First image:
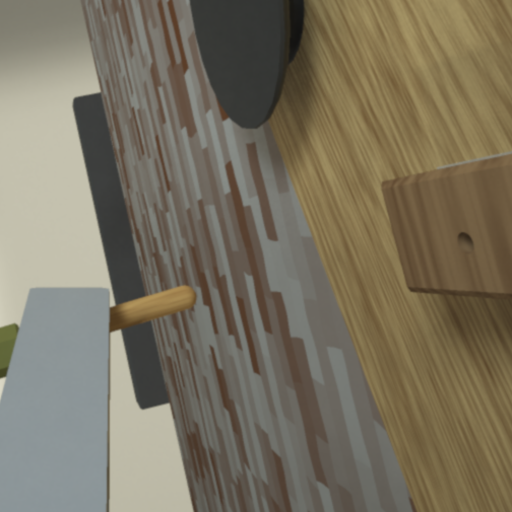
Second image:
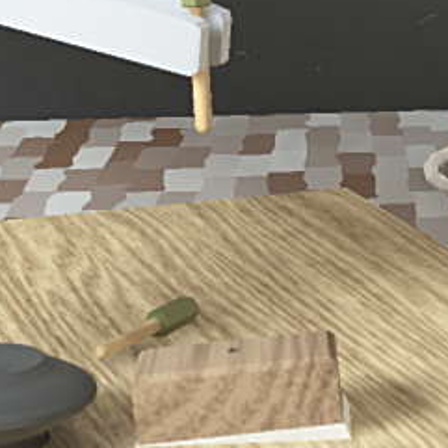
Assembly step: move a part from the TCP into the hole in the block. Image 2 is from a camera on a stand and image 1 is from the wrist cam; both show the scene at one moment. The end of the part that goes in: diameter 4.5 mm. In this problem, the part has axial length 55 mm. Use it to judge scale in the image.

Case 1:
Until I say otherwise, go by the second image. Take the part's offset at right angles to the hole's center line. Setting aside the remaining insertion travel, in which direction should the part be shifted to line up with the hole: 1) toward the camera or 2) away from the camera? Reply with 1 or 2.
2
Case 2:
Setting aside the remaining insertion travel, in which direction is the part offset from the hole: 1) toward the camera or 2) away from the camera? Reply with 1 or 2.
1
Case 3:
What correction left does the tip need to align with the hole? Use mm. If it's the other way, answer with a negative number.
-2
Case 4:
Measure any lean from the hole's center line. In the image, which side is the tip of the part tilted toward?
Left
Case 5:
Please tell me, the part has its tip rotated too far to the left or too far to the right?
Too far to the left.
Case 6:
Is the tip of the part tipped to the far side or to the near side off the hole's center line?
near side
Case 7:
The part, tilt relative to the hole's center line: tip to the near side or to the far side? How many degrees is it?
3° to the near side
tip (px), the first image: (195, 294)
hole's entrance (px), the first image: (465, 243)
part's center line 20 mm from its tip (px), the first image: (95, 324)
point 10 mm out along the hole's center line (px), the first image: (424, 253)
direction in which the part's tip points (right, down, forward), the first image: [0.96, -0.25, 0.15]
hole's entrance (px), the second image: (236, 350)
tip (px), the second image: (204, 133)
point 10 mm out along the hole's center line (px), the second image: (232, 314)
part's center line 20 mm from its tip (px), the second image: (199, 58)
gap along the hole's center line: 61 mm
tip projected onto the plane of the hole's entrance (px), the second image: (228, 354)
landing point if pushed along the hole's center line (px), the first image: (468, 227)
